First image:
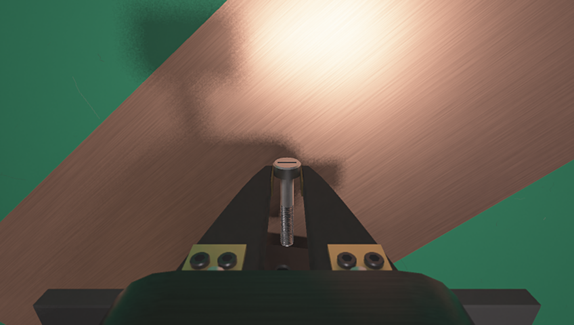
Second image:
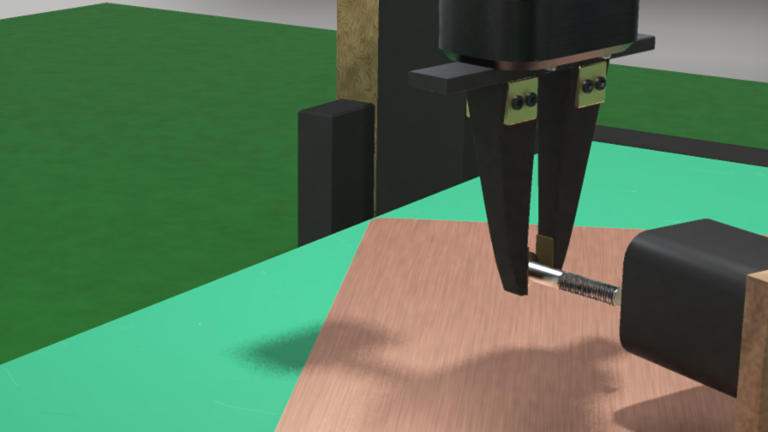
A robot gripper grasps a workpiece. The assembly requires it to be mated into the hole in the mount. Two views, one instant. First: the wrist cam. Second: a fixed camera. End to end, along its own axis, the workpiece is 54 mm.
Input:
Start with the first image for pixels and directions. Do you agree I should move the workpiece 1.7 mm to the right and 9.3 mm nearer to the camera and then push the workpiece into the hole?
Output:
Not yet. Swing the workpiece's rear end 10° to the right and 2° further from the camera, pivoting on its tip. Then make that move, and slide it straight in.
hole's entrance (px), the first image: [283, 271]
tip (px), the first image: [287, 242]
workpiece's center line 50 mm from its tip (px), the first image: [287, 169]
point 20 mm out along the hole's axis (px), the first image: [289, 245]
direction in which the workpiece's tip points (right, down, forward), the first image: [0.00, 0.92, 0.40]
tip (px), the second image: [619, 297]
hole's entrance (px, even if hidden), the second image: [646, 283]
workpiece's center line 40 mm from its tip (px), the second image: [541, 273]
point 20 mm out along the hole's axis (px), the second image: [611, 270]
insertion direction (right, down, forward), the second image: [0.57, 0.23, -0.78]
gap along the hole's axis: 14.0 mm
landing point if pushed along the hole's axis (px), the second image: [644, 307]
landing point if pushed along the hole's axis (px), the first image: [283, 260]
